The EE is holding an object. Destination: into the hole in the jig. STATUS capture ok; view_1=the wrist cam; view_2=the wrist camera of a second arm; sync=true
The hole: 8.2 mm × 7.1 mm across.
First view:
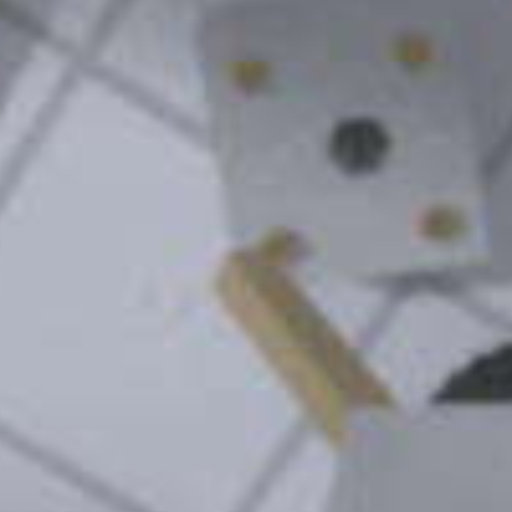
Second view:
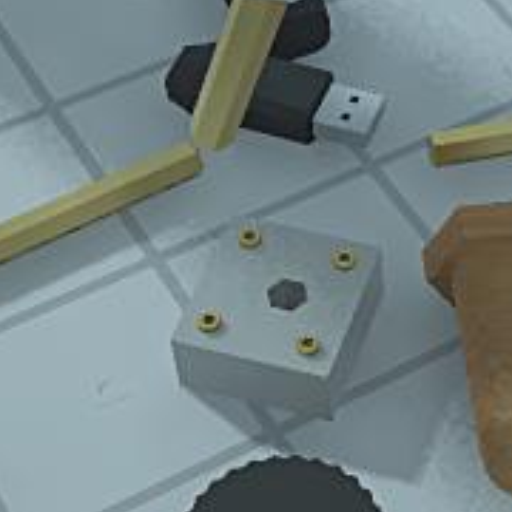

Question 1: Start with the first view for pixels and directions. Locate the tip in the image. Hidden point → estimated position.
(247, 278)

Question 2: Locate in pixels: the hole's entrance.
(359, 146)

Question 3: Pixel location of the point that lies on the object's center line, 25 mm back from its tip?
(334, 388)

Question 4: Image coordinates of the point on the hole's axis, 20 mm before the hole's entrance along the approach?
(357, 203)

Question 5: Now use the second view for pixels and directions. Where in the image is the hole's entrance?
(287, 294)

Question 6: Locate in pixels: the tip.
(210, 134)

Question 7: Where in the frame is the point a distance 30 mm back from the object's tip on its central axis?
(248, 33)

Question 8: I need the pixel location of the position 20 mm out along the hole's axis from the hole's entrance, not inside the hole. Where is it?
(279, 223)

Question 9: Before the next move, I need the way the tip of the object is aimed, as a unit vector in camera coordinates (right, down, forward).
[-0.37, 0.39, 0.85]

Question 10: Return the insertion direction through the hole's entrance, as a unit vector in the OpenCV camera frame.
[-0.06, 0.59, 0.81]

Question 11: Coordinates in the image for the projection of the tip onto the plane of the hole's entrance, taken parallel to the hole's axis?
(234, 281)

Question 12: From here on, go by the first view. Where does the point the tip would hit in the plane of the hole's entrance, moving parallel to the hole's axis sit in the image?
(268, 156)

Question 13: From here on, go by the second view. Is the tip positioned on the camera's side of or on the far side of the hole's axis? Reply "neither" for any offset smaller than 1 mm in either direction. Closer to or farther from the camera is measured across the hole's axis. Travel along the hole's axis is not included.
far side

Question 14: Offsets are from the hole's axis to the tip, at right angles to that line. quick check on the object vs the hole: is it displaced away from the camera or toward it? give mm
away from the camera, 4.9 mm

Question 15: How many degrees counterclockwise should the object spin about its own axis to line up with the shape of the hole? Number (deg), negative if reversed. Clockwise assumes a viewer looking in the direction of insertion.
5

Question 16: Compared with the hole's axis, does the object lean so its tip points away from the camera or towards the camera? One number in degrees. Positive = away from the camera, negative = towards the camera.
15

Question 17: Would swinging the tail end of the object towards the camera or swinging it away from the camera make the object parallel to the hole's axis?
away

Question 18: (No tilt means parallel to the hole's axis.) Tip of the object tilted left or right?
Left

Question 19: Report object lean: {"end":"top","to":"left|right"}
{"end":"top","to":"right"}

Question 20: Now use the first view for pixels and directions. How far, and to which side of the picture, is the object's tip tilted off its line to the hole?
21° to the left
